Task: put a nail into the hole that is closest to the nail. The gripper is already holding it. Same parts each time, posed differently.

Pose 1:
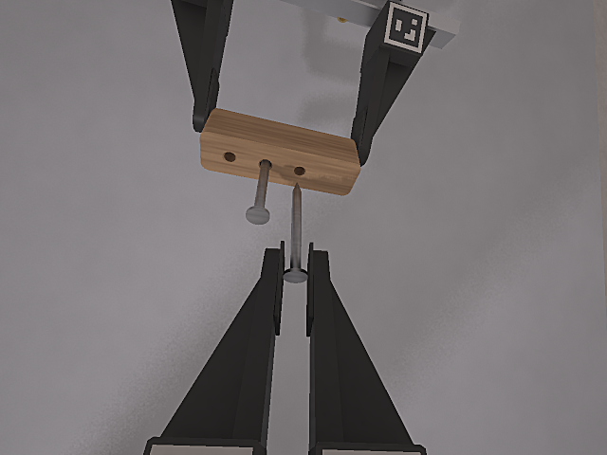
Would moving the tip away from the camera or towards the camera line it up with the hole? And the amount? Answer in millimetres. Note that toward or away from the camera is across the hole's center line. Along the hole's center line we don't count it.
2.7 mm towards
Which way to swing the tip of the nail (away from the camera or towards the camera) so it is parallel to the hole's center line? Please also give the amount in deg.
3° away
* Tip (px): [297, 182]

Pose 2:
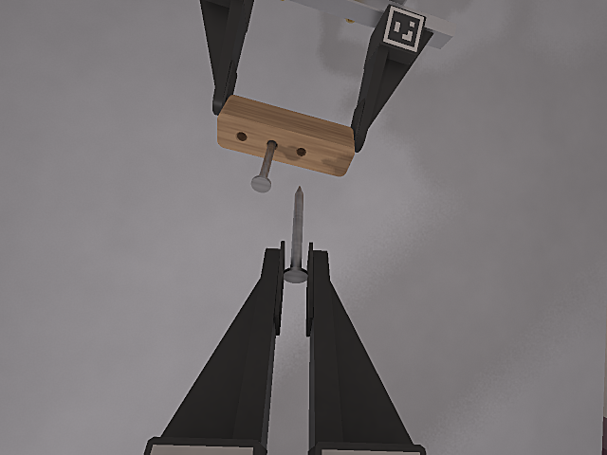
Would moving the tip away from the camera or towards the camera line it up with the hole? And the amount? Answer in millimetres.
0.1 mm towards
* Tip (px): [299, 186]

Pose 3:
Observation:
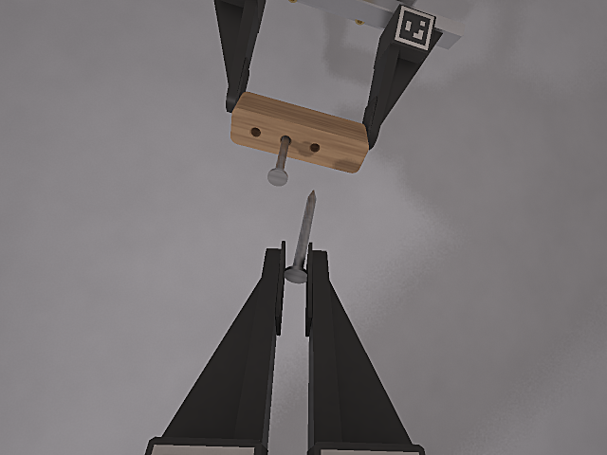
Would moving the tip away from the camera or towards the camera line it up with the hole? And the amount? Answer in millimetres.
4.0 mm towards
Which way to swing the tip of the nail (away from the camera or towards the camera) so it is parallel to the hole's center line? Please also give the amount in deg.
0°
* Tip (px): [313, 190]

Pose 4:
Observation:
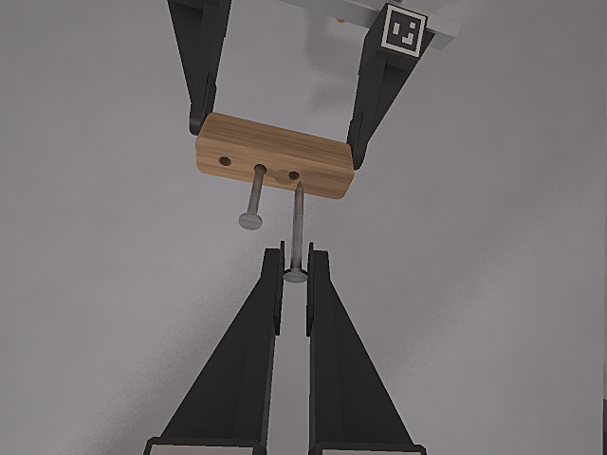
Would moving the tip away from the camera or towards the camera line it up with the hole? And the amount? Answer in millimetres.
0.0 mm
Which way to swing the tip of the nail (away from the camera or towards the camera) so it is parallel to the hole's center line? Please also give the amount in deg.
3° away
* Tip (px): [299, 181]
